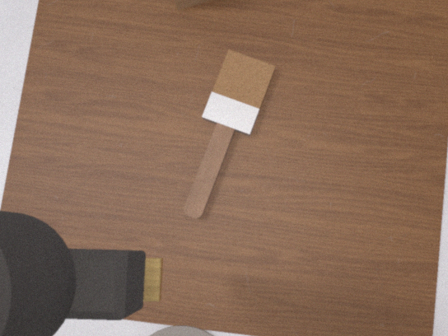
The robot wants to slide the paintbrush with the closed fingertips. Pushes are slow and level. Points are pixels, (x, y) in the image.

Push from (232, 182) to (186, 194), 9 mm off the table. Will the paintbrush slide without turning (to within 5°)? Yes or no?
No
